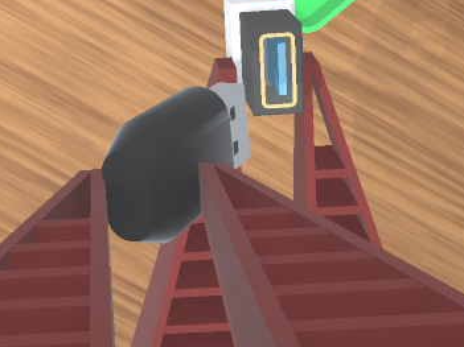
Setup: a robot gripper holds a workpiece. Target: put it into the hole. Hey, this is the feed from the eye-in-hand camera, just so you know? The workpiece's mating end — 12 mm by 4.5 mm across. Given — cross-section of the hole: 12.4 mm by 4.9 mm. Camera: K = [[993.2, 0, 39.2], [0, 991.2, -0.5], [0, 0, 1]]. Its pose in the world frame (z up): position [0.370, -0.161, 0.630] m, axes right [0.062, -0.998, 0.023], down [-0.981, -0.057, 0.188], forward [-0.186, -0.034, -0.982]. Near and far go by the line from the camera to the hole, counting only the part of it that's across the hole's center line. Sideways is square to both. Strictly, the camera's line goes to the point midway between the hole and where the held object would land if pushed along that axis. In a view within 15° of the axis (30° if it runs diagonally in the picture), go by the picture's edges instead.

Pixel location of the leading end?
(234, 119)
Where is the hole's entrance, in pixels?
(278, 70)
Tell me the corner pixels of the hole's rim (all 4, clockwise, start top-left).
(262, 37), (290, 36), (293, 103), (265, 104)
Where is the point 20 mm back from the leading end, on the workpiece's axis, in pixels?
(180, 158)
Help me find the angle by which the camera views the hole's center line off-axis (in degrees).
18°
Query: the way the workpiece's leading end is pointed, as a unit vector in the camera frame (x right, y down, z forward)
[0.54, -0.17, 0.83]
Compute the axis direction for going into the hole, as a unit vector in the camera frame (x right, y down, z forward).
[0.04, -0.19, 0.98]
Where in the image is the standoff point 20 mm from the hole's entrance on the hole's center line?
(302, 103)
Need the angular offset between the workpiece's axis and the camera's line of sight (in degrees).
27°
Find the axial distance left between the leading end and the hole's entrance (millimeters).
22.7 mm
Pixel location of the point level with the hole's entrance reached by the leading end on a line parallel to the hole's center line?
(215, 80)
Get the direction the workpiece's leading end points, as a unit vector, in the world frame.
[0.05, -0.55, -0.83]
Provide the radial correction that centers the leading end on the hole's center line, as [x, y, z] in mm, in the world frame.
[2.6, -10.8, 0.7]
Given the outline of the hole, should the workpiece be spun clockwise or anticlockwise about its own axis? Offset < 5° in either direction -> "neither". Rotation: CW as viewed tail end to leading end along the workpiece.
neither
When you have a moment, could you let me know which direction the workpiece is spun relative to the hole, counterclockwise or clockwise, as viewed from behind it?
Counterclockwise
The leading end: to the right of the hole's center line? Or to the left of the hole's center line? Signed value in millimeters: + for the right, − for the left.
-10.4
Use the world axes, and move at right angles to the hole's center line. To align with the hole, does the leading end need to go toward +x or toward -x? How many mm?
+x, 2.6 mm
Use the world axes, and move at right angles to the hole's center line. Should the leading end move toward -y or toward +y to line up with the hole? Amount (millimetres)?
-y, 10.8 mm
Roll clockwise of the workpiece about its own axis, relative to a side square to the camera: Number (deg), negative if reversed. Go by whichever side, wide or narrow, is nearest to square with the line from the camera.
35
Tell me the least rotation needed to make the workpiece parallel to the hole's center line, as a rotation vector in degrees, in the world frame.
[30, 2, 0]
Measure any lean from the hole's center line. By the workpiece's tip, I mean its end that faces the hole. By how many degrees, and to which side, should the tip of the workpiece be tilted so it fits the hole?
25° to the left
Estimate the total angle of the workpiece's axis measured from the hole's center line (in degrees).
30°
